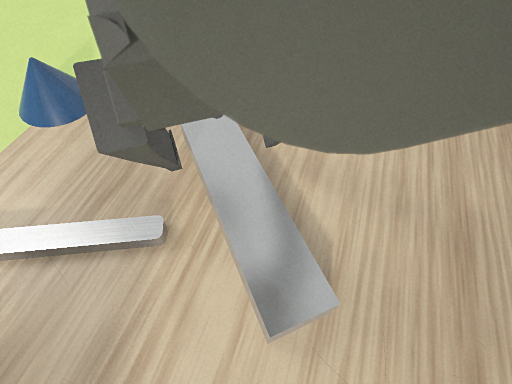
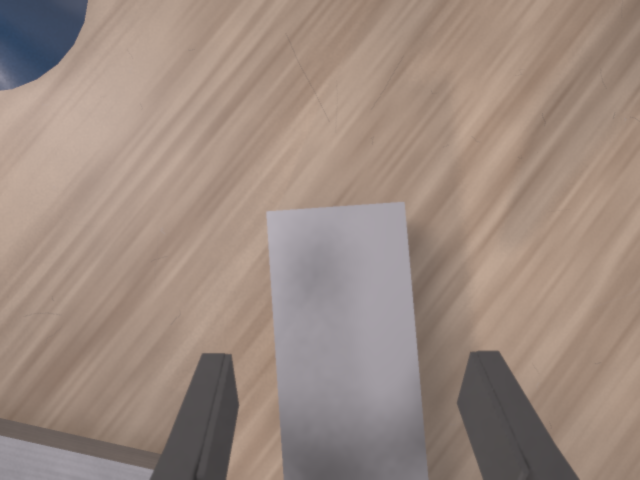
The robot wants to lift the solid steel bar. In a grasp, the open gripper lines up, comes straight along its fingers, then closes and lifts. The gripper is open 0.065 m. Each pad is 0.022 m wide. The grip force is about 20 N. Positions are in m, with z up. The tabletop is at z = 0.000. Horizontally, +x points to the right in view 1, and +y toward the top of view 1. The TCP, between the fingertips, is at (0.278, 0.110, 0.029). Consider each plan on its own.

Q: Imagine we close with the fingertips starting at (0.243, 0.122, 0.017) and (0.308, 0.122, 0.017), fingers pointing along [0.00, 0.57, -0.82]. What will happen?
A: It slips out of the fingers as they lift.

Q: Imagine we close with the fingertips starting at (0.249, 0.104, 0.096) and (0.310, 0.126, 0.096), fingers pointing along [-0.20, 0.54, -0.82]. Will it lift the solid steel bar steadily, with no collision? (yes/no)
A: no

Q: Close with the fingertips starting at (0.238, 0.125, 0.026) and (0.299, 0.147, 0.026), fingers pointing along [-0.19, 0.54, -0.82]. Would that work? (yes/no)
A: no

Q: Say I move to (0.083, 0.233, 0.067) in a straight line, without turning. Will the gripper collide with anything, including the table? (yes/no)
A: no

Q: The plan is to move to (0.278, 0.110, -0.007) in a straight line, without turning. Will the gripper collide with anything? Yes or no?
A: Yes

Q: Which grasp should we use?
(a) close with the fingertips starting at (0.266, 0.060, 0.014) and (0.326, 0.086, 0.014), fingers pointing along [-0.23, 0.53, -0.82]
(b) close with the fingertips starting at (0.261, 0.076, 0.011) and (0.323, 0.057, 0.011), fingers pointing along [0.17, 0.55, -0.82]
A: (a)

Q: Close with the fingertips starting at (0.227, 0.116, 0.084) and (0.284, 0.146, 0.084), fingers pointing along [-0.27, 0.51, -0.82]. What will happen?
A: The fingers miss it, and close on air.

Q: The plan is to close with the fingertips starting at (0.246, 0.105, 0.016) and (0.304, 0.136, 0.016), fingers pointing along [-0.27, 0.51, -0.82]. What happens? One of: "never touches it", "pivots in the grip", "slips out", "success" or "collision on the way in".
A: pivots in the grip
